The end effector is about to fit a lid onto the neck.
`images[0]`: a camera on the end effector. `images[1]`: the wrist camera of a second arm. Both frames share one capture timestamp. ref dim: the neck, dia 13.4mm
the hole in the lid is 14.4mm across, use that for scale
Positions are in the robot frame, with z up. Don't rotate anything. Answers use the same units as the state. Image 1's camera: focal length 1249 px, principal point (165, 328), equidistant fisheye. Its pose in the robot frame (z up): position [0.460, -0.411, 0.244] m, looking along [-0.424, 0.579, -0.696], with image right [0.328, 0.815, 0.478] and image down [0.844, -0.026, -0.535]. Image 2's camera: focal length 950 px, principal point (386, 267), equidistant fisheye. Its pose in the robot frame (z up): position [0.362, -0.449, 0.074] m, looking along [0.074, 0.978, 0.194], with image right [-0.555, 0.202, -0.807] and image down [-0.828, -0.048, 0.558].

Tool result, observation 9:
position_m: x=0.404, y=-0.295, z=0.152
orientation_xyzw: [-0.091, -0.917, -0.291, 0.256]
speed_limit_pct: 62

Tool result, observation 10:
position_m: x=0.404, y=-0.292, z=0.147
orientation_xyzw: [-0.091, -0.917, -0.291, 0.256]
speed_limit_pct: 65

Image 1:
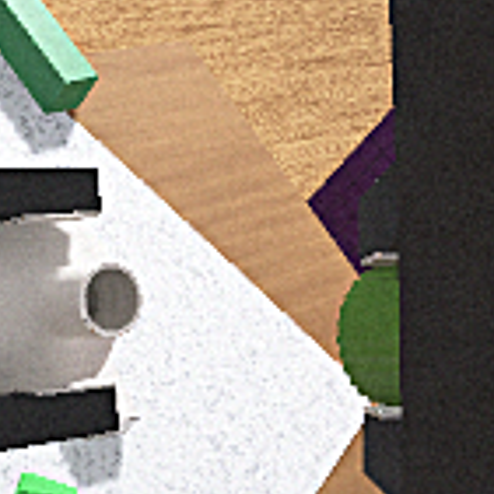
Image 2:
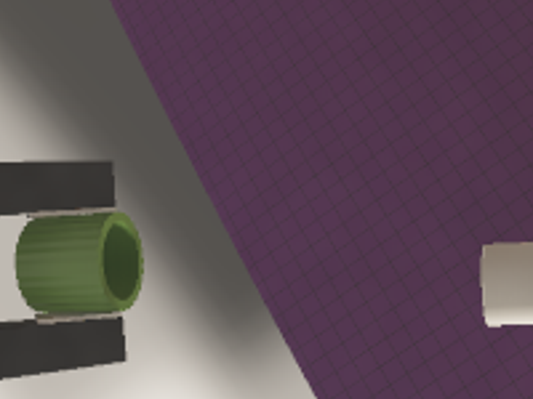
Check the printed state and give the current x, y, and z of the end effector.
x=0.404, y=-0.292, z=0.147

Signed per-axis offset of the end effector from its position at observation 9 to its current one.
x=0.000, y=0.003, z=-0.005
